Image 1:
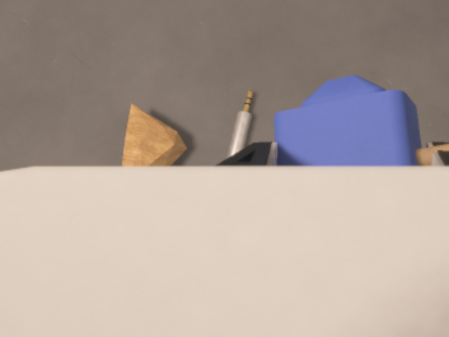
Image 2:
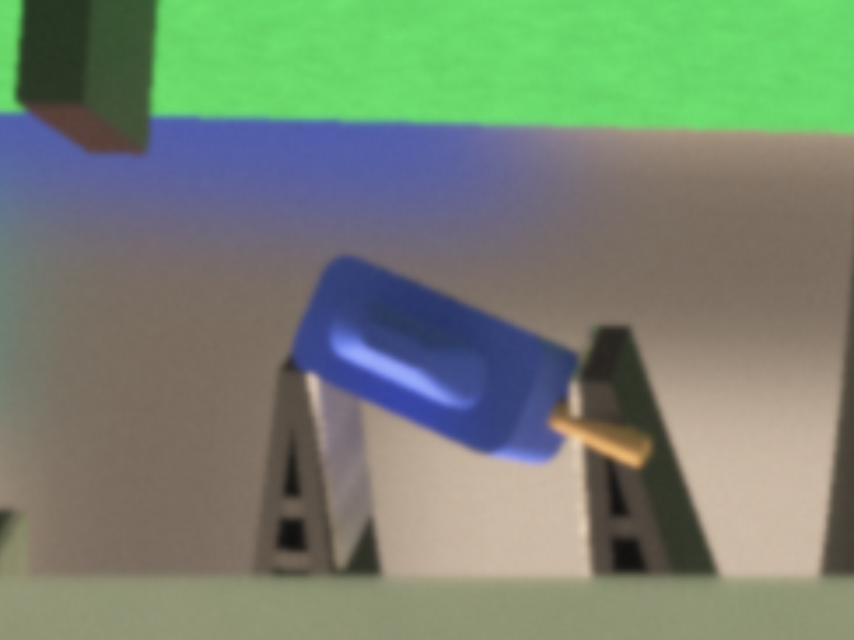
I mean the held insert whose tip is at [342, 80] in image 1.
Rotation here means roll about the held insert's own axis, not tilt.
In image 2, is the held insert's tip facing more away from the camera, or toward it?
Toward
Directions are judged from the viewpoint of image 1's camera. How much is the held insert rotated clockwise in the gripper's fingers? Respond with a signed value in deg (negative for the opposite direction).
-21.6
